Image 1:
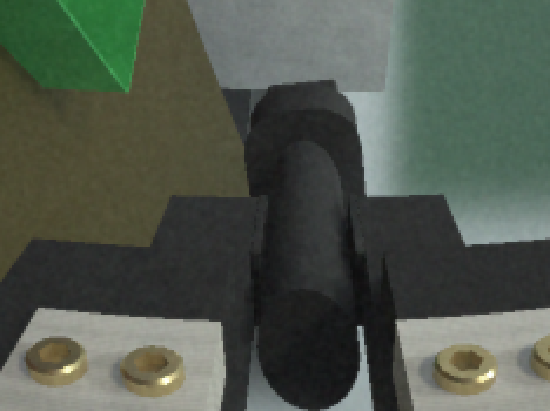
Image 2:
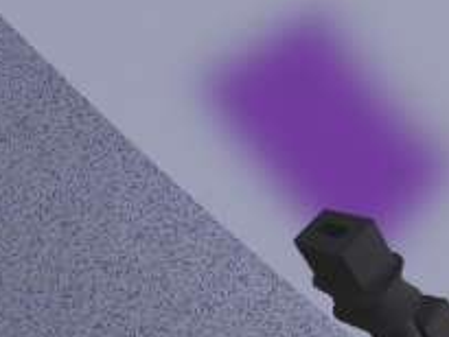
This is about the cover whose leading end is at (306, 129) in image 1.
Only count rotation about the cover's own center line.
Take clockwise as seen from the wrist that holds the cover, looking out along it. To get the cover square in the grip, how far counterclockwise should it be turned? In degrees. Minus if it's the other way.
-6

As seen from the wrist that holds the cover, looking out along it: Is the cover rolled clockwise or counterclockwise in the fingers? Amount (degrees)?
Counterclockwise, 6°
